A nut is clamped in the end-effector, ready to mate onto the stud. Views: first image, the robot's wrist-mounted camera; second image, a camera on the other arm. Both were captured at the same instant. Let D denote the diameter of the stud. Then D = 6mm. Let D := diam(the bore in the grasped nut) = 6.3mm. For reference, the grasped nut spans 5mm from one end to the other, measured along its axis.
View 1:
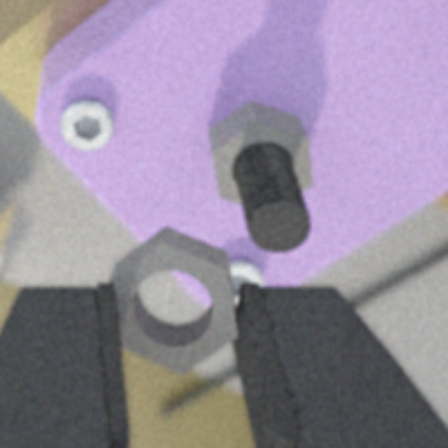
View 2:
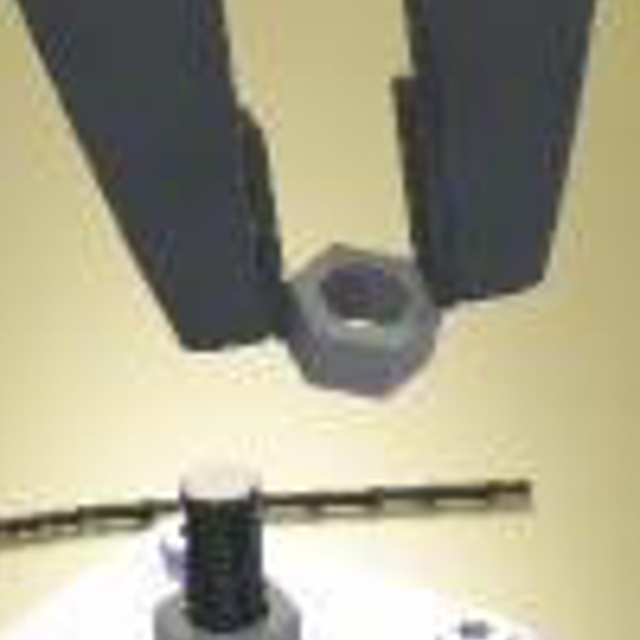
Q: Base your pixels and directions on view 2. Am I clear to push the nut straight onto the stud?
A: No. Swing the nut's back end 11° left and 15° farther from the camera, pivoting on its leading end. Shift the nut 10 mm left and 2 mm closer to the camera. Then guide it straight on.
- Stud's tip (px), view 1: (280, 228)
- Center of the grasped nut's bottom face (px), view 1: (176, 287)
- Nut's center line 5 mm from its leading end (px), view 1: (172, 308)
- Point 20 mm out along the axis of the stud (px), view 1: (322, 379)
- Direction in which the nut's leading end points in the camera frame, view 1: [0.20, -0.11, 0.97]
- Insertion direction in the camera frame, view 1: [0.07, -0.40, 0.91]
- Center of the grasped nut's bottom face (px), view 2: (352, 349)
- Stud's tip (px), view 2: (219, 481)
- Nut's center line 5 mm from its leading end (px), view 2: (364, 297)
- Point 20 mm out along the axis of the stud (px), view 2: (205, 225)
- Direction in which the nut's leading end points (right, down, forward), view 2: [-0.17, 0.62, 0.77]
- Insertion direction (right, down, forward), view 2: [0.02, 0.81, 0.59]
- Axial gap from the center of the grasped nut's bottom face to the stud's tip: 9 mm
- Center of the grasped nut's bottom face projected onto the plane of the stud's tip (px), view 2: (356, 458)
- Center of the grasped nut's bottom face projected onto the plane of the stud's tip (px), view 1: (169, 229)

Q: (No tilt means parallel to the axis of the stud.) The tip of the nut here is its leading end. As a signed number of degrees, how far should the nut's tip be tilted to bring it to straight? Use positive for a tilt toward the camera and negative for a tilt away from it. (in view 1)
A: +18°

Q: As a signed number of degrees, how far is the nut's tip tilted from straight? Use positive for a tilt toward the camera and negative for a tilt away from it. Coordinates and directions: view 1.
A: -18°
